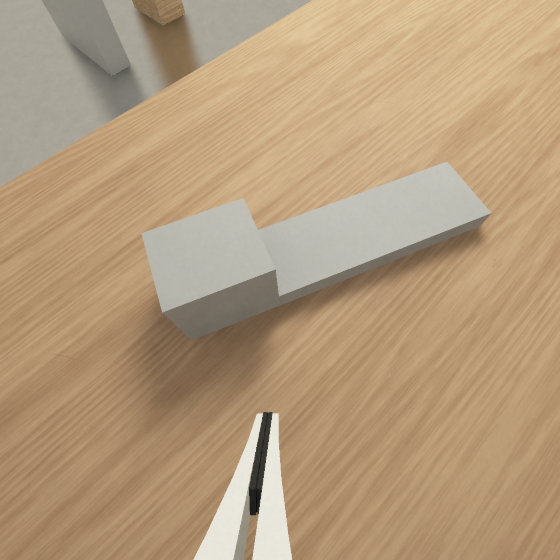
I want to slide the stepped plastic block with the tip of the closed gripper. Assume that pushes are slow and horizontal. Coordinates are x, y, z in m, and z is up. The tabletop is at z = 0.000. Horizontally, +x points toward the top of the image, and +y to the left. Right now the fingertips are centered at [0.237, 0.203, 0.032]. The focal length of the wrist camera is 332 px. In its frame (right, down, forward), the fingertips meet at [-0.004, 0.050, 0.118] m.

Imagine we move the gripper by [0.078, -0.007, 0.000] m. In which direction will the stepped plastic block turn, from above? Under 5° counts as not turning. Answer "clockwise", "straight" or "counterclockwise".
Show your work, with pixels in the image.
The push goes from [268, 421] to [286, 235].
In the image, it goes mostly up.
The center of mass is at [287, 252]. Projected to the push's height, it's at [286, 232].
The push's line passes through the center of mass.
Pushing up, through the center of mass, slides it with almost no turn.
Answer: straight

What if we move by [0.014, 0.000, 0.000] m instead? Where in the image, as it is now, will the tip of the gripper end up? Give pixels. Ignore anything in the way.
[267, 380]

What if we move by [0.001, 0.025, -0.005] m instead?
[201, 418]
